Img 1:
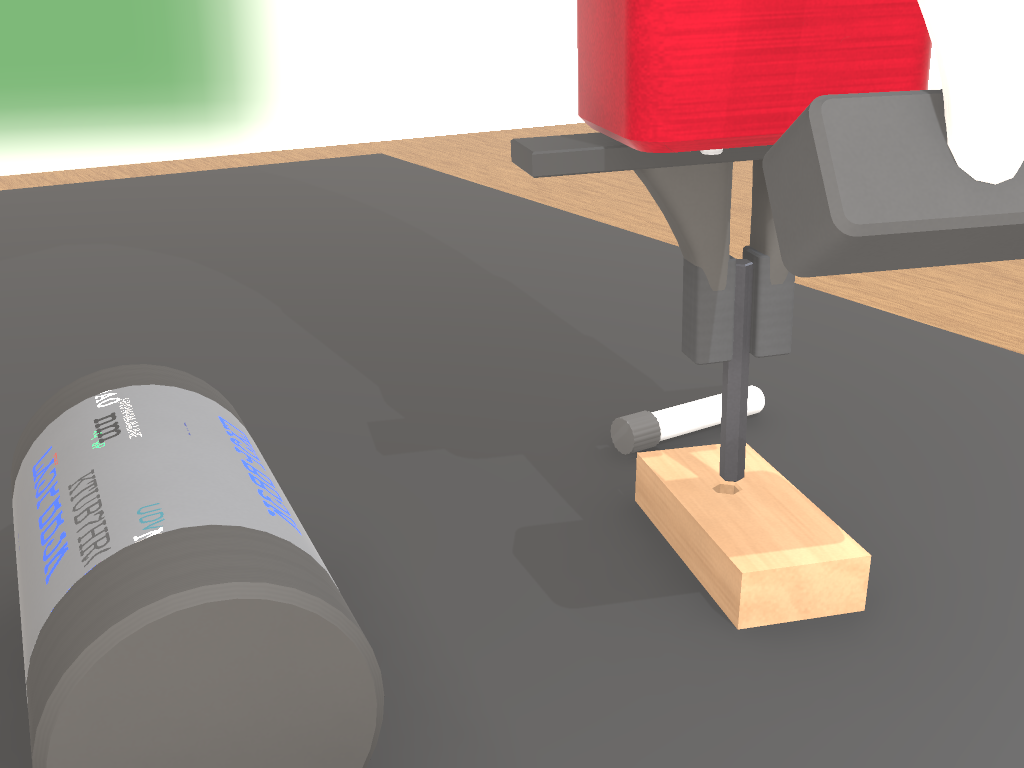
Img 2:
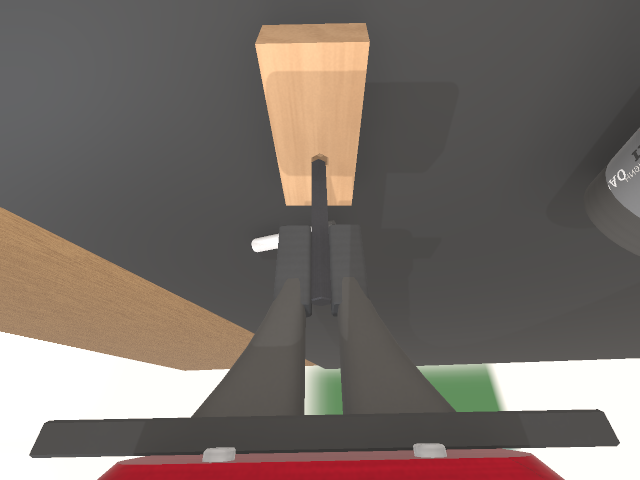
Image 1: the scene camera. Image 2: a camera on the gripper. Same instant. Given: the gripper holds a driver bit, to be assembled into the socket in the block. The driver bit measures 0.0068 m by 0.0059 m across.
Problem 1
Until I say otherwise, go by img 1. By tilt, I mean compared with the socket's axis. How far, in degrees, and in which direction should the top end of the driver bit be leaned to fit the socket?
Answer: 2° to the right

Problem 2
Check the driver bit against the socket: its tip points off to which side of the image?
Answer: Right

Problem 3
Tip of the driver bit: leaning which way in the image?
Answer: Right

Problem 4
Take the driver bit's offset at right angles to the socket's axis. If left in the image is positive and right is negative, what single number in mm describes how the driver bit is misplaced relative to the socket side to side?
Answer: -1 mm

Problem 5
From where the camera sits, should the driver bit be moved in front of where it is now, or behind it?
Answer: behind

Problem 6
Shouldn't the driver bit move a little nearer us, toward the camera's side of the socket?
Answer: No
